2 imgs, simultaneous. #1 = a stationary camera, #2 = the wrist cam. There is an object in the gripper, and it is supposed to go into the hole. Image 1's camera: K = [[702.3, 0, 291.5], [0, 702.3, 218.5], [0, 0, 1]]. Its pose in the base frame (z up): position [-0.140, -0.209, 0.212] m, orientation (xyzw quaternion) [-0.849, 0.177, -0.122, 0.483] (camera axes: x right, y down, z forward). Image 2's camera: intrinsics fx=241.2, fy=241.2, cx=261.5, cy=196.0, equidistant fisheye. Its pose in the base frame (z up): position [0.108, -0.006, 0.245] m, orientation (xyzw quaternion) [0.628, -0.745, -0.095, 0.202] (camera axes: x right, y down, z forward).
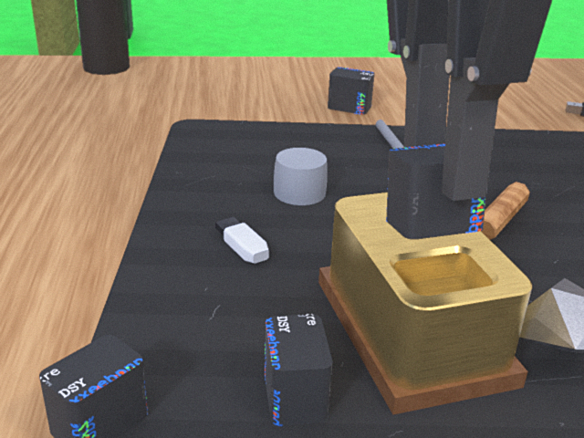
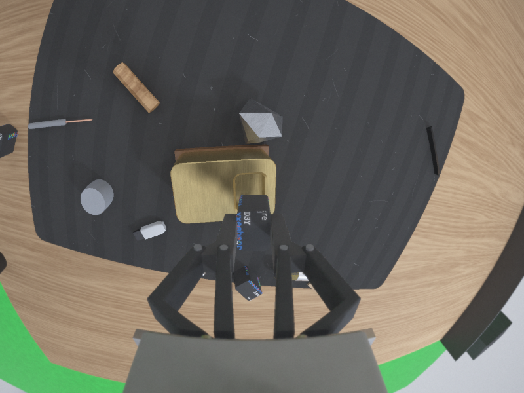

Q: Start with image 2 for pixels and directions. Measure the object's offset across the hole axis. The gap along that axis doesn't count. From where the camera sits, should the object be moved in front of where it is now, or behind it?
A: in front
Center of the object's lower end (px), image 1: (433, 224)
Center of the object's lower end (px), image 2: (253, 213)

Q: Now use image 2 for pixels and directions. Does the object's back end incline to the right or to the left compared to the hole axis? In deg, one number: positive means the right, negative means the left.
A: -8

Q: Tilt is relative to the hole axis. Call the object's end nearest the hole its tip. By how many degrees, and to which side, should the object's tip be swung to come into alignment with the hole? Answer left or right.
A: 8 degrees, left
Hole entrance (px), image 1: (443, 269)

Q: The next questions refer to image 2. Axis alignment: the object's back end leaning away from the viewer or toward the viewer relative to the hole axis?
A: Toward

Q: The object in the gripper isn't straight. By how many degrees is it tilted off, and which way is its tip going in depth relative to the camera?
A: 3°, tip away from the camera
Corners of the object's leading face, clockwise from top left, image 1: (382, 218), (457, 209), (486, 230), (407, 240)
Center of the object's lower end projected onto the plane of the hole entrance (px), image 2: (250, 201)
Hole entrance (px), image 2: (250, 194)
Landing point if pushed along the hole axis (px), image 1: (426, 271)
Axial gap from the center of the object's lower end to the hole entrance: 22.2 mm
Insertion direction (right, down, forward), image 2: [-0.18, -0.40, 0.90]
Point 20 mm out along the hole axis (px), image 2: (254, 203)
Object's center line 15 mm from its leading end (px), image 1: (436, 188)

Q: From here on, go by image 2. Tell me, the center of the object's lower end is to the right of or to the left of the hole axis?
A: Left

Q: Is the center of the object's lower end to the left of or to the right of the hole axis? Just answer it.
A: Left
